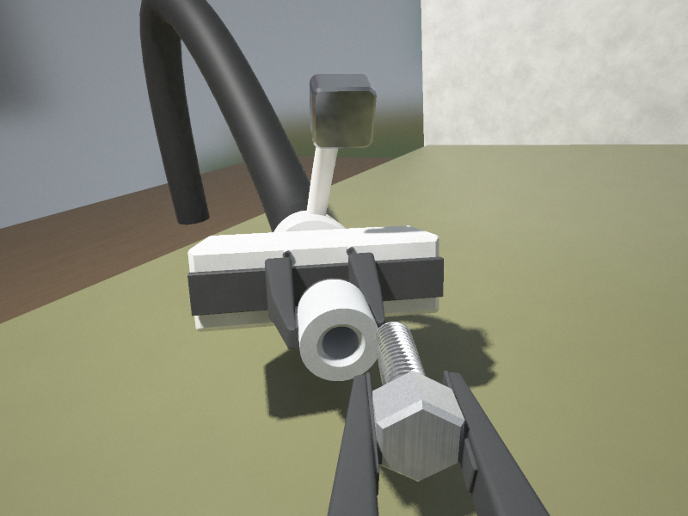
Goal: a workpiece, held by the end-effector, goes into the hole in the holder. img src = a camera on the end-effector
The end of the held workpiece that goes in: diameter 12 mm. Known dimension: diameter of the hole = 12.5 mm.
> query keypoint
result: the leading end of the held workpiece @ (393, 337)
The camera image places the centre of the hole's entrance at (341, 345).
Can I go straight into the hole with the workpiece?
Not yet. Tilt the workpiece's tail end 6° right and 3° away from the camera, pivoting on its tip. Move the workpiece 16.8 mm left and 0.5 mm away from the camera. Then guide it straight in.
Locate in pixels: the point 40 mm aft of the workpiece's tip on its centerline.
(415, 424)
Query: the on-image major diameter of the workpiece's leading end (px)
36 px
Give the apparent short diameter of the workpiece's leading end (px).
32 px
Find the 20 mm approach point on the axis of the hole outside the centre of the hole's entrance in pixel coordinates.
(350, 381)
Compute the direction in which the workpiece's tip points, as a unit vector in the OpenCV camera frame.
[-0.02, -0.31, 0.95]
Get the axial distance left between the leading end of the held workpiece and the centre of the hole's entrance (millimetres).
7.0 mm
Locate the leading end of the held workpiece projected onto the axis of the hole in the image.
(344, 357)
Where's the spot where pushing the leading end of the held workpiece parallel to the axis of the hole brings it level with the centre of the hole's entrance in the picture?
(387, 327)
